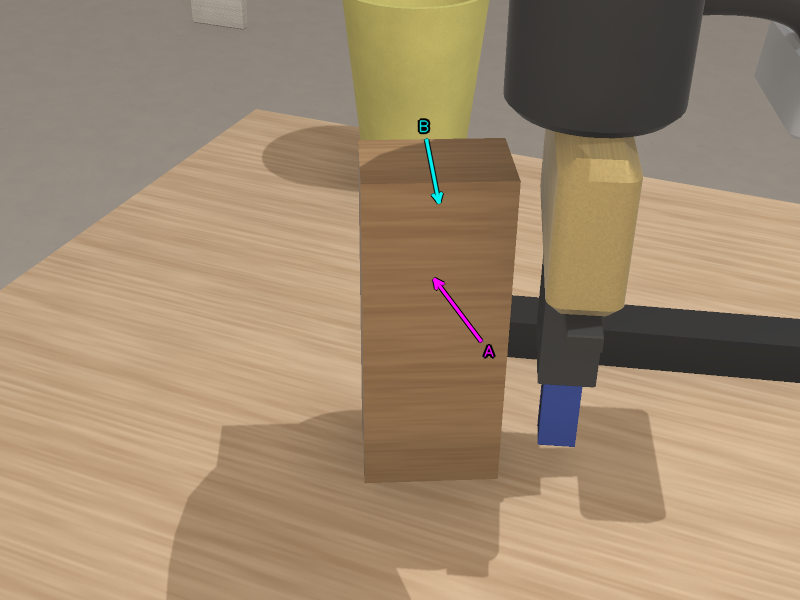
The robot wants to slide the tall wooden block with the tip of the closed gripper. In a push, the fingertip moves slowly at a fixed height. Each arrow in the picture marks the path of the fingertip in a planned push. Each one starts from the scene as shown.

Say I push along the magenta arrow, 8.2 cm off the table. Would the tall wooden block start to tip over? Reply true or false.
true

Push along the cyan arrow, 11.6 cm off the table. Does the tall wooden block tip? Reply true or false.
true

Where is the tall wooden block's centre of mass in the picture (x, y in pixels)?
(431, 318)
